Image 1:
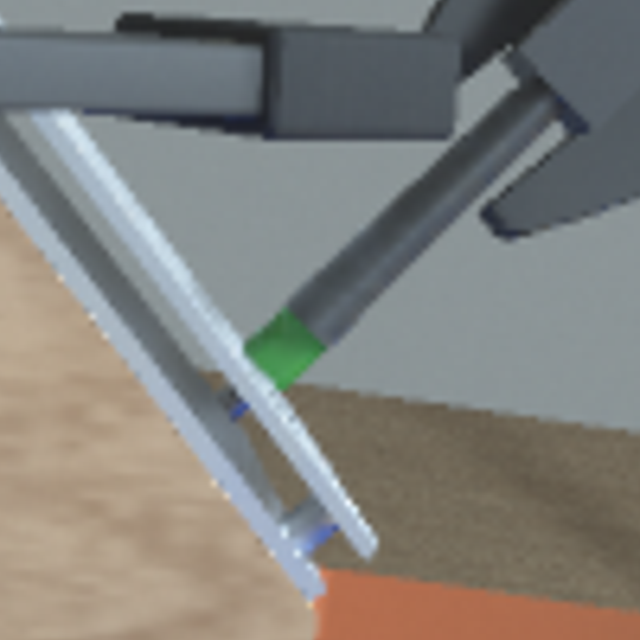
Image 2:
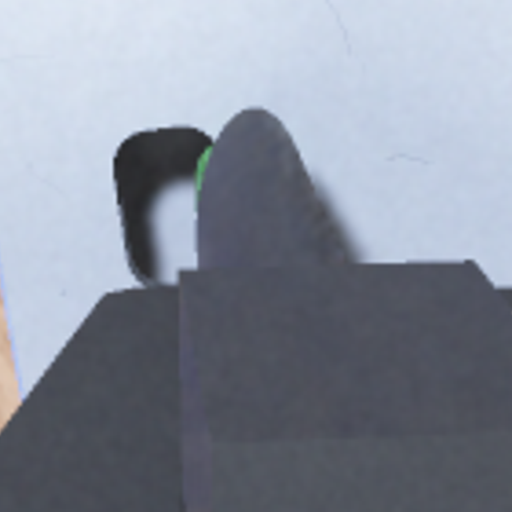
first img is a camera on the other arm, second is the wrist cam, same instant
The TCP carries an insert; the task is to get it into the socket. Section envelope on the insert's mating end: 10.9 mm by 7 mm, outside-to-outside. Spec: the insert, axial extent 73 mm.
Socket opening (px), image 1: (282, 407)
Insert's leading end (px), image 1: (260, 370)
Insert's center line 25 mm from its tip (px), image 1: (408, 226)
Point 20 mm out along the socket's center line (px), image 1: (413, 306)
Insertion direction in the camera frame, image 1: [-0.79, 0.59, -0.16]
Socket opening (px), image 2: (173, 209)
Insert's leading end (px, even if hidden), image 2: (246, 216)
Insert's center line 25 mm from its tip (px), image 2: (279, 308)
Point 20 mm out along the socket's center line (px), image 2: (146, 282)
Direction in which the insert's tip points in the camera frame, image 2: [-0.12, -0.18, 0.98]
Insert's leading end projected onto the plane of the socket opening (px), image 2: (246, 214)
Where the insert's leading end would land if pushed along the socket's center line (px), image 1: (256, 373)

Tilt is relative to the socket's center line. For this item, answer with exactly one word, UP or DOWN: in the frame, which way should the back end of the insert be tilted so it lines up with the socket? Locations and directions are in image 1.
DOWN

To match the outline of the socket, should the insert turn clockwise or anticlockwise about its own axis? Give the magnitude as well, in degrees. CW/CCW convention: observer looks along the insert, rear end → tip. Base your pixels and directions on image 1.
8° anticlockwise

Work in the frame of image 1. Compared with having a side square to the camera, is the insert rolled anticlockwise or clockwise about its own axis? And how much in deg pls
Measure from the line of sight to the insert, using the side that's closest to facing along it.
Hard to tell from this view: probably between 5° clockwise and 28° anticlockwise. A closer look or another angle would help.

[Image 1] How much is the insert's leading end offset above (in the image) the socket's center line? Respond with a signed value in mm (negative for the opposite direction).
5

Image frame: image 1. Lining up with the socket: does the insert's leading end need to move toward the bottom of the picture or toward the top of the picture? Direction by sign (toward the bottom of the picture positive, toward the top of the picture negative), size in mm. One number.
5

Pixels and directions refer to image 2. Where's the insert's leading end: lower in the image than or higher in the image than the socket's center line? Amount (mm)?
0 mm
